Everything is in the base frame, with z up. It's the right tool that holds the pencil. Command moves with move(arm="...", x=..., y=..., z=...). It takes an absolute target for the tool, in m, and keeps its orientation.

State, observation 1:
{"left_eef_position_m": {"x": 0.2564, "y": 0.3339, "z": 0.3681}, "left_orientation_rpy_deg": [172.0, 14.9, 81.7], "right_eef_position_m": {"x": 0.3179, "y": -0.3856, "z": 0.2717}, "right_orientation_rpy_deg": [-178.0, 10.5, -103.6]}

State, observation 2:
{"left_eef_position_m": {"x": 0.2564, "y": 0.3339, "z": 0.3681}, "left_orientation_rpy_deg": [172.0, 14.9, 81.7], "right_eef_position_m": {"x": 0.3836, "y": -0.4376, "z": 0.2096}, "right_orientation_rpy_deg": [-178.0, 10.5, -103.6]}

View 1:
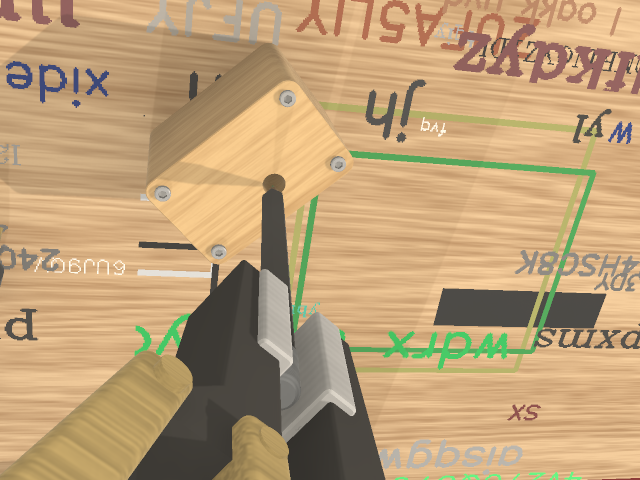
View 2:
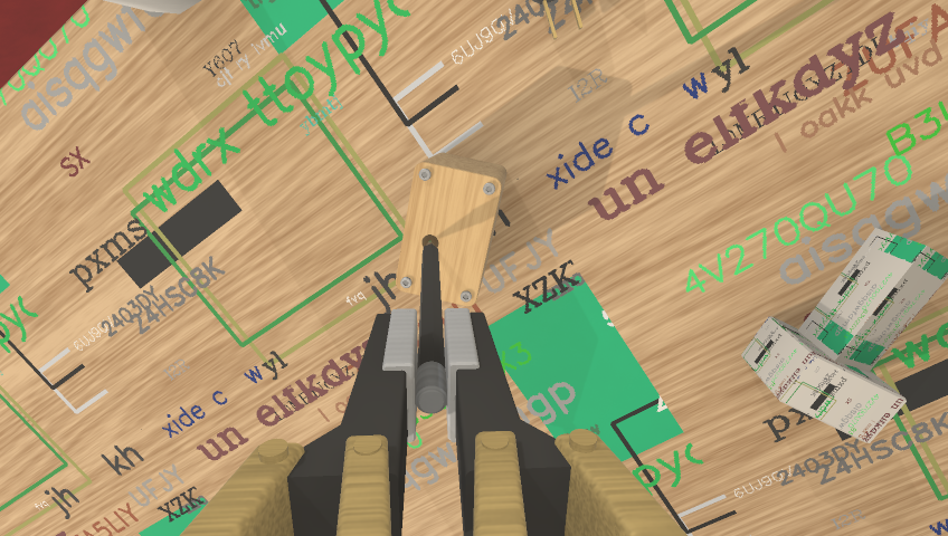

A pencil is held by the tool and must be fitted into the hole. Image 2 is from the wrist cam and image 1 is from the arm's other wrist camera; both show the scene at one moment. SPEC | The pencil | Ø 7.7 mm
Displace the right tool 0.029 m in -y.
move(arm="right", x=0.3836, y=-0.4666, z=0.2096)

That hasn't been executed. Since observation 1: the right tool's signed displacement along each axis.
{"x": 0.0657, "y": -0.0520, "z": -0.0621}
